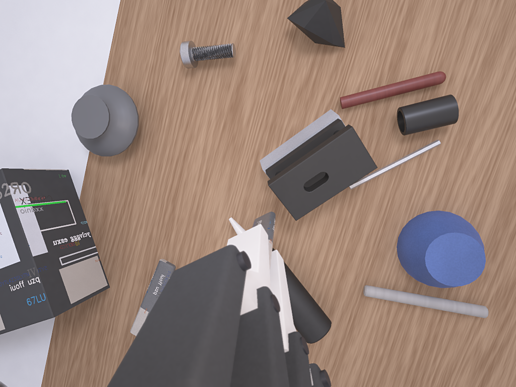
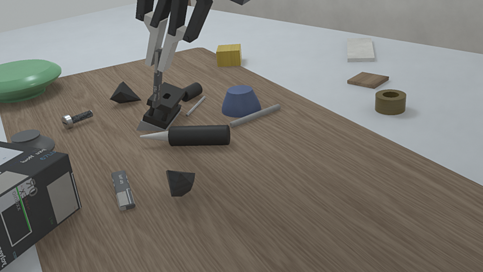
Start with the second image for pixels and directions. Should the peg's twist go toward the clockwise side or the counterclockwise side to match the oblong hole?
counterclockwise
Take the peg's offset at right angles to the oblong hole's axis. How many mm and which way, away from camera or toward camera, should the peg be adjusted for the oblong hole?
31 mm away from the camera.
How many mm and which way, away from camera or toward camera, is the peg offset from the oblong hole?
31 mm toward the camera.
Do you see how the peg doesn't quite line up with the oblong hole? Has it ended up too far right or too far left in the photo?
It's ended up too far left.
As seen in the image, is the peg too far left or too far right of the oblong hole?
Too far left
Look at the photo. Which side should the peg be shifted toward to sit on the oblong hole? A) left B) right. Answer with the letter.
B
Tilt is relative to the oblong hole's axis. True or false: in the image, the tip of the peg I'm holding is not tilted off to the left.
True
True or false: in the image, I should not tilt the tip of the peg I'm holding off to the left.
False
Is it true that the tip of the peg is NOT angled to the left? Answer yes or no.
yes
